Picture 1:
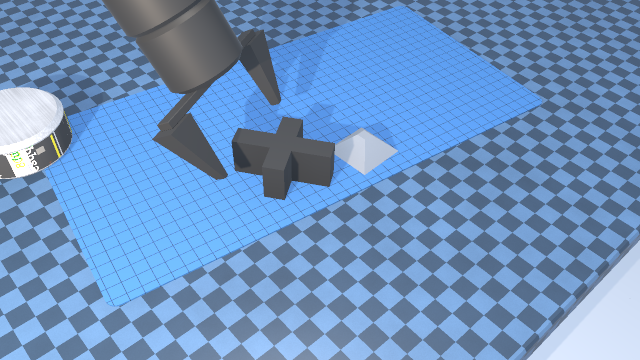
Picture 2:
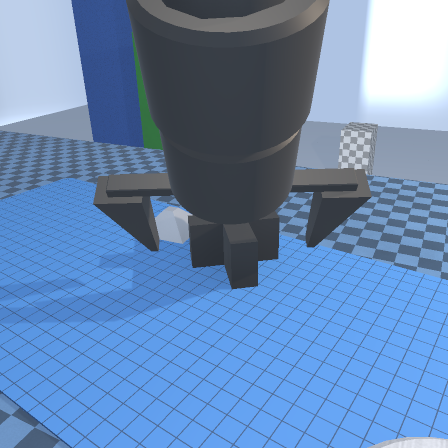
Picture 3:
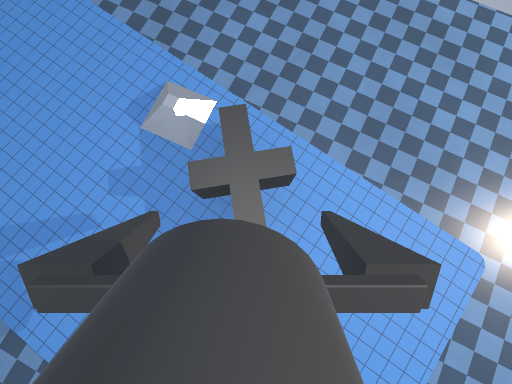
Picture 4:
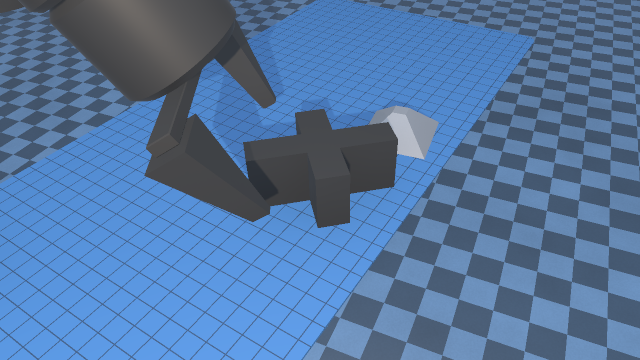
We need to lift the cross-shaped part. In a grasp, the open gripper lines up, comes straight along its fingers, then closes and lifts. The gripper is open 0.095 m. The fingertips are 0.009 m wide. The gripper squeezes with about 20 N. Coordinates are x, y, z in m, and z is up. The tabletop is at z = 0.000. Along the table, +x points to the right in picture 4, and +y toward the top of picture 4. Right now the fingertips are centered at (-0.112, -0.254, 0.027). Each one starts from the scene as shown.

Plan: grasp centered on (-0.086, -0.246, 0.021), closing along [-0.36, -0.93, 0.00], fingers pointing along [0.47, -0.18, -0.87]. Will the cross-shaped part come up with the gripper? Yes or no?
Yes

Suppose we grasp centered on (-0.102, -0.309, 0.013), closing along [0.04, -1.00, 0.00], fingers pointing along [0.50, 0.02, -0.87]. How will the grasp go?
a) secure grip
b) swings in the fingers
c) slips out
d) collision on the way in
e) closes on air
d

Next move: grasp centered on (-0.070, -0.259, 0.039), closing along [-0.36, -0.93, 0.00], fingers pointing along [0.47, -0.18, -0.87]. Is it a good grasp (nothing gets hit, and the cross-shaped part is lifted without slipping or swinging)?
No
